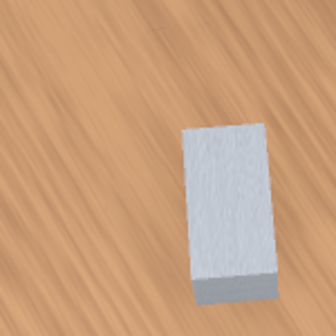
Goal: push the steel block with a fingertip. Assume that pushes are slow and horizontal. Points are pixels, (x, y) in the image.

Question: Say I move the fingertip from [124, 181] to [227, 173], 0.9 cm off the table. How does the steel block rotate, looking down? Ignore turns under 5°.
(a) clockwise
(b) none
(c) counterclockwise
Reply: a
